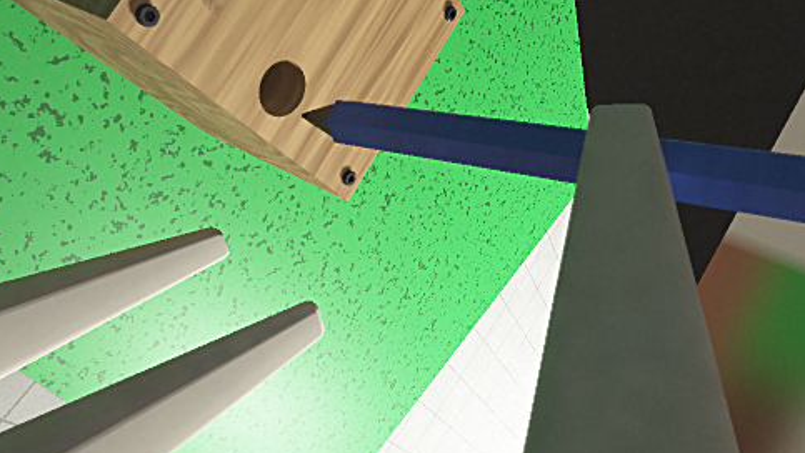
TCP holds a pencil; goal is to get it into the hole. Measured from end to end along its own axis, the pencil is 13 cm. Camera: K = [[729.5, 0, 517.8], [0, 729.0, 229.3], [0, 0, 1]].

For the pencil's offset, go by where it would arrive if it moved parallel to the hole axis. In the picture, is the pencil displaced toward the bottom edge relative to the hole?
Yes
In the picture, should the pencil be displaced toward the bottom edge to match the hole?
No
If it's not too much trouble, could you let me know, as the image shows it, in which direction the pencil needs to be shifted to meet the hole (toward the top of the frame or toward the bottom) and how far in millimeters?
Toward the top of the frame, 3.9 mm
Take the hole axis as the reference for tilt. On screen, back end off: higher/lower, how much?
Higher, 10°
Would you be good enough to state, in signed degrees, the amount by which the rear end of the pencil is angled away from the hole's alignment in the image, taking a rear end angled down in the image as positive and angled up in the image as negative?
-10°
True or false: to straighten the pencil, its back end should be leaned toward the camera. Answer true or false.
false
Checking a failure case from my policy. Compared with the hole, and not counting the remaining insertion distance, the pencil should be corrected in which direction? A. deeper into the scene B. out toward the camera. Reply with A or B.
A
